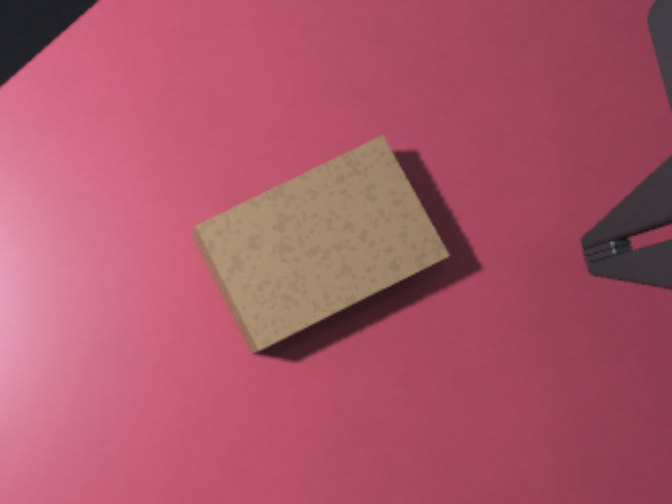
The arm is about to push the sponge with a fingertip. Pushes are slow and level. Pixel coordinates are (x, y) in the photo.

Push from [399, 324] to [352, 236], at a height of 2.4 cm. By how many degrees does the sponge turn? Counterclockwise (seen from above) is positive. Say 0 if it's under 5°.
23
